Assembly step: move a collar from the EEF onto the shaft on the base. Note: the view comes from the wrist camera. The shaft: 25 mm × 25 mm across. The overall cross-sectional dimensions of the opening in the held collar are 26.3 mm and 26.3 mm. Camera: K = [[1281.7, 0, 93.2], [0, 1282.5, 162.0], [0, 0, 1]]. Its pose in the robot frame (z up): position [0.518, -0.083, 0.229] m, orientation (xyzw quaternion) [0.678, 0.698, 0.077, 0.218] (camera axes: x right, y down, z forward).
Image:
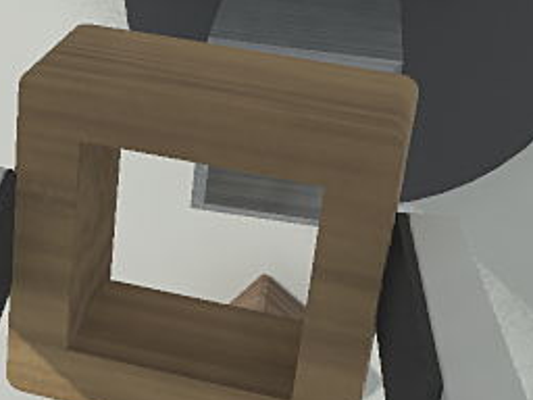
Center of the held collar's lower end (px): x=222, y=206
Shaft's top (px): x=291, y=143
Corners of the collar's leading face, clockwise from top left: x=72, y=20, x=421, y=76, x=365, y=385, x=54, y=316
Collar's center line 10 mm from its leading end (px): x=203, y=242
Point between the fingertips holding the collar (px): x=198, y=248
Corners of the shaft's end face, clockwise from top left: x=220, y=58, x=384, y=79, x=359, y=226, x=204, y=203
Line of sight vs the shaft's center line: 23.2°
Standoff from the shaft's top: 17.7 mm
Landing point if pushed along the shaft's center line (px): x=236, y=149
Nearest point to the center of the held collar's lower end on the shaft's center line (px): x=281, y=201
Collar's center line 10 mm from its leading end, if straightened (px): x=212, y=245
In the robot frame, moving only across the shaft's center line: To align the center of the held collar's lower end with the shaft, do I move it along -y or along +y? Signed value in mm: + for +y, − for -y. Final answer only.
7.1
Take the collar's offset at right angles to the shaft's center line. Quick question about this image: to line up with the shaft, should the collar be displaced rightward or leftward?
It should be displaced rightward.
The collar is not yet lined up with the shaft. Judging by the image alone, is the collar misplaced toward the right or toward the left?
Toward the left
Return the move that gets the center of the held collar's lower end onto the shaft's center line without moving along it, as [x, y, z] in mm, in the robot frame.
[-1.3, 7.1, 0.0]
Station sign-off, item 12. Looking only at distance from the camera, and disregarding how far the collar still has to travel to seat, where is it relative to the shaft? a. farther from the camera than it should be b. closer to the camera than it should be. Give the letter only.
a
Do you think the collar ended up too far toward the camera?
No
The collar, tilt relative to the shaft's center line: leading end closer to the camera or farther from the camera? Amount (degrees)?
0.1° farther
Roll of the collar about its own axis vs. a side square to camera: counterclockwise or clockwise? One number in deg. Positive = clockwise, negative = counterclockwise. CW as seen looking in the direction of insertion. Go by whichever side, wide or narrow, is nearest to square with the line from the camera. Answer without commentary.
-18.7
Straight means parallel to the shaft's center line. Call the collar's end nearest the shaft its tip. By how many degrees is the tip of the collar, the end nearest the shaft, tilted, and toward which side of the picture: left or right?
6.1° to the right
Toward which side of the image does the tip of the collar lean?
Right
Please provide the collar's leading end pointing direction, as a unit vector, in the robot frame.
[0.02, 0.11, -0.99]
